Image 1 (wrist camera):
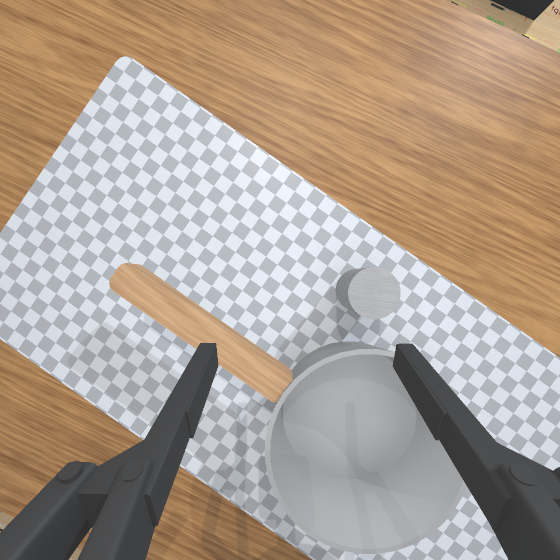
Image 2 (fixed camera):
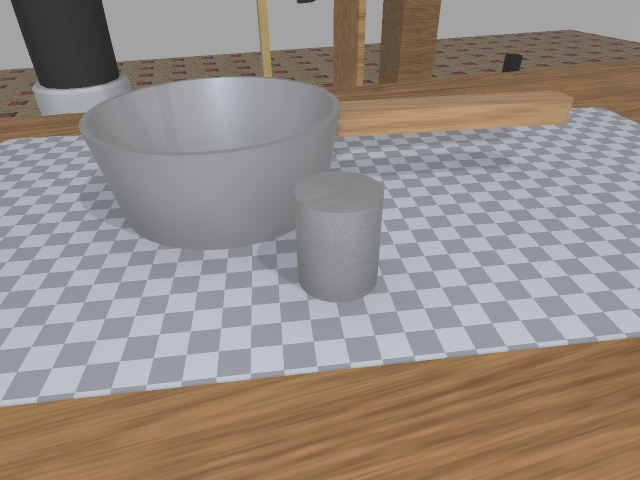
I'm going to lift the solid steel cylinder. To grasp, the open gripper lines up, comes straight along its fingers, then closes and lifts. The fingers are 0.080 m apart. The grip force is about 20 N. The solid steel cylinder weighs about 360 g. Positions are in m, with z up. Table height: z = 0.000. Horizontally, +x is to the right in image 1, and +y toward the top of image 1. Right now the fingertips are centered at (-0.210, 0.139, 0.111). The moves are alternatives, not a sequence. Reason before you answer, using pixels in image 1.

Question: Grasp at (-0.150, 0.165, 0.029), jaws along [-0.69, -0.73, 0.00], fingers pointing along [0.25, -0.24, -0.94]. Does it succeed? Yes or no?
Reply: Open fingertips: (338, 326) and (412, 249)
Their height above the table: 0.029 m
Way in: clear.
The fingers overlap it by 0.018 m from their tips.
Width at the pads: 0.036 m
Once gripped, the pads press on it head-on.
Weight: about 360 g
Center of mass: (364, 291)
The pads can hold that.
Answer: Yes

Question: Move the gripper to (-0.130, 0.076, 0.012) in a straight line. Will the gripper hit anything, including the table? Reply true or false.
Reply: Path of the gripper's tip: (305, 354) to (392, 395)
Height above the table: 0.111 m to 0.012 m
After 0.079 m, a finger hits the pan at (294, 388).
Answer: true

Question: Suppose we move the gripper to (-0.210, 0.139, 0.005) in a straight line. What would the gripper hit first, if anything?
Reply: Path of the gripper's tip: (305, 354) to (295, 318)
Height above the table: 0.111 m to 0.005 m
After 0.058 m, a finger hits the pan at (234, 336).
Answer: The pan

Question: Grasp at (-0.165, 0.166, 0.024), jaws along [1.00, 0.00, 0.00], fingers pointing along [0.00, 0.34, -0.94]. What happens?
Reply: Open fingertips: (303, 286) and (406, 287)
Their height above the table: 0.024 m
Way in: clear.
The fingers overlap it by 0.024 m from their tips.
Width at the pads: 0.036 m
Once gripped, the pads press on it head-on.
Weight: about 360 g
Center of mass: (364, 291)
The pads can hold that.
Answer: It's held firmly, and lifts cleanly.

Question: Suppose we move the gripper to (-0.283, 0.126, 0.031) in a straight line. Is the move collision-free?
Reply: Path of the gripper's tip: (305, 354) to (200, 340)
Height above the table: 0.111 m to 0.031 m
After 0.094 m, a finger hits the pan at (265, 358).
Answer: No

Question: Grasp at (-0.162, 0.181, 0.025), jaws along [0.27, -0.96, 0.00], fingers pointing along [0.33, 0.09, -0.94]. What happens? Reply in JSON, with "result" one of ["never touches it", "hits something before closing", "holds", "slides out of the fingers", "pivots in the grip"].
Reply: Open fingertips: (345, 218) and (372, 318)
Their height above the table: 0.025 m
Way in: clear.
The fingers overlap it by 0.023 m from their tips.
Width at the pads: 0.036 m
Once gripped, the pads press on it head-on.
Weight: about 360 g
Center of mass: (364, 291)
The pads can hold that.
Answer: {"result": "holds"}
